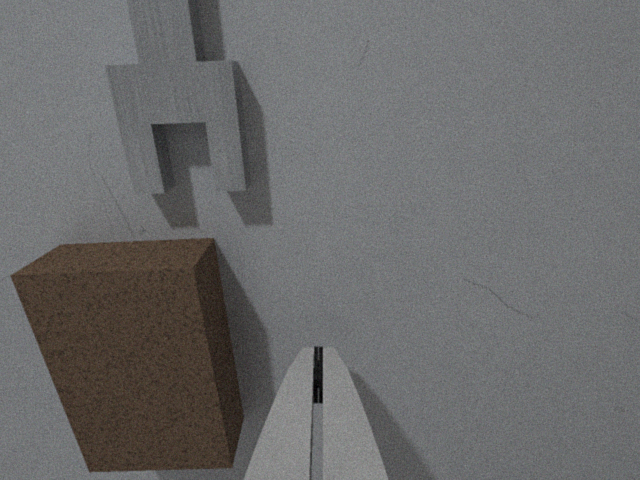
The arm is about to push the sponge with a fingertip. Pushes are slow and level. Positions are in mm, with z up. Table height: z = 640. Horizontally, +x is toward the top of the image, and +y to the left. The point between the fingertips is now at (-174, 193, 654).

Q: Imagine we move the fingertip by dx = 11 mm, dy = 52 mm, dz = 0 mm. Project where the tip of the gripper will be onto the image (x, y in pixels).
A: (184, 333)

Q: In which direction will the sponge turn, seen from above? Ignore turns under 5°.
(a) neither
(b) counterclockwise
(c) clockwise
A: b
